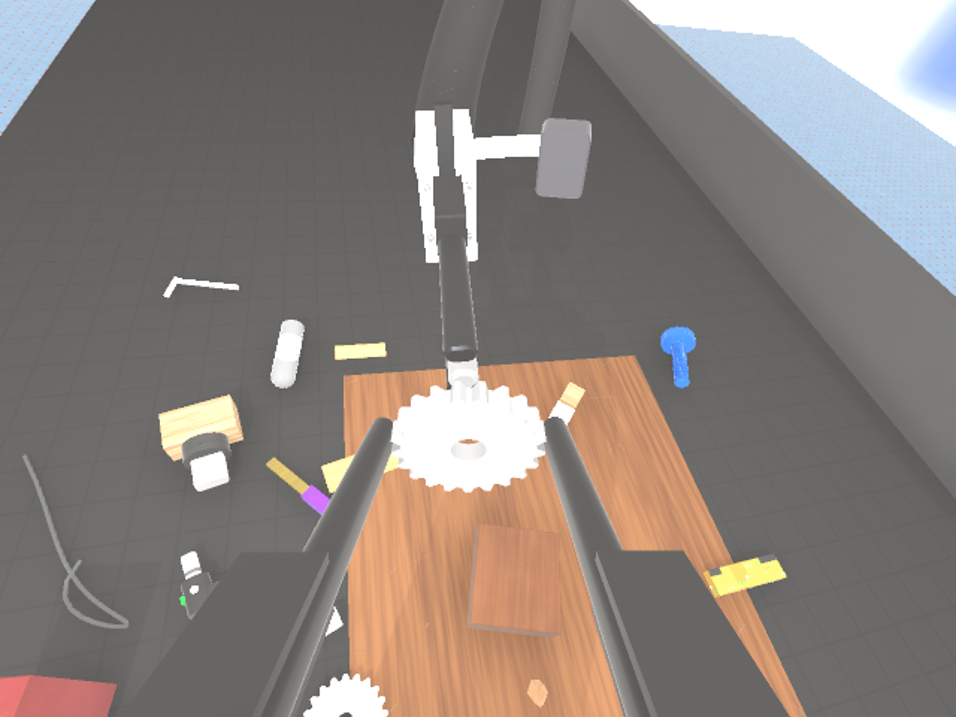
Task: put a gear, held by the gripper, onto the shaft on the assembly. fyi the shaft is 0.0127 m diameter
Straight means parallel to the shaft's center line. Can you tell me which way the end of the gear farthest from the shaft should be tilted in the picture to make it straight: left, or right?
Right
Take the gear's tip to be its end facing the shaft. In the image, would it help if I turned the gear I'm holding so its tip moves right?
No
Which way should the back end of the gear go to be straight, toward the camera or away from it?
Away from the camera, by 5°.
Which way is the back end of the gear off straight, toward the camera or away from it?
Toward the camera, by 5°.
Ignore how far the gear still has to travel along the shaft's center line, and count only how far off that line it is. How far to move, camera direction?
2 mm toward the camera.
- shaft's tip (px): (463, 382)
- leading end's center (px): (468, 433)
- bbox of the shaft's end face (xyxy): [453, 375, 474, 389]
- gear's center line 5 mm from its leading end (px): (468, 443)
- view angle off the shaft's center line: 51°
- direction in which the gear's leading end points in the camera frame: [-0.02, -0.68, 0.74]
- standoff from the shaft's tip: 24 mm
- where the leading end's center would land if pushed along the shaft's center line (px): (464, 385)
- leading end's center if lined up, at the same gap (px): (467, 430)
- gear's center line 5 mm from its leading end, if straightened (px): (469, 444)
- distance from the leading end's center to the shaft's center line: 2 mm
